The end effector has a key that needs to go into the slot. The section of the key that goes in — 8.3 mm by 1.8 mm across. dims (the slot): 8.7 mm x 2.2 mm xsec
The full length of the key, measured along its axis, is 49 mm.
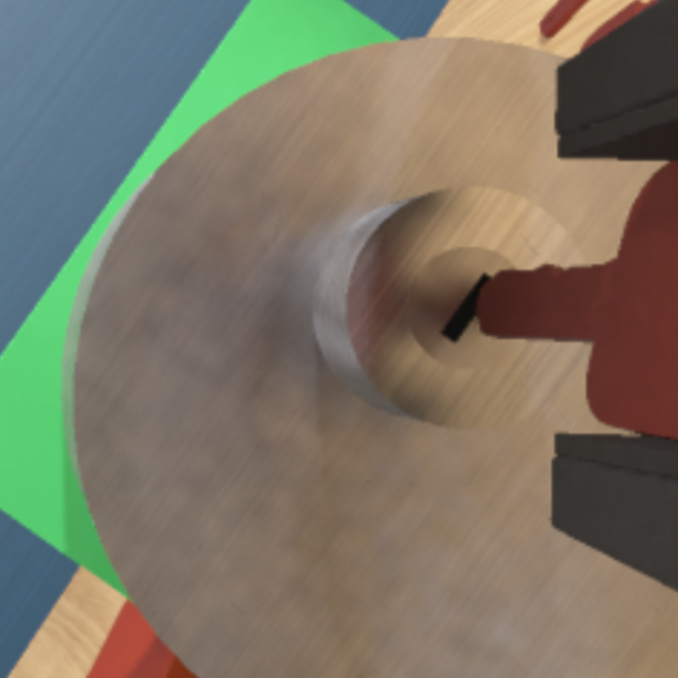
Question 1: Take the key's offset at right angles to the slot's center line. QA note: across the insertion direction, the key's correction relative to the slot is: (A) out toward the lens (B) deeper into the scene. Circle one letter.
A

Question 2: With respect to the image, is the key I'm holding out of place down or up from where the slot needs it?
up

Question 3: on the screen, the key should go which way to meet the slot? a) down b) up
a

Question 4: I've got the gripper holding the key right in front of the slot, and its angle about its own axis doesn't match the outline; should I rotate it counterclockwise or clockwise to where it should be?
Rotate it 20° clockwise.

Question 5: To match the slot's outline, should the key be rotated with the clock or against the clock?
with

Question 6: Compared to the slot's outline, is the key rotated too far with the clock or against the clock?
against
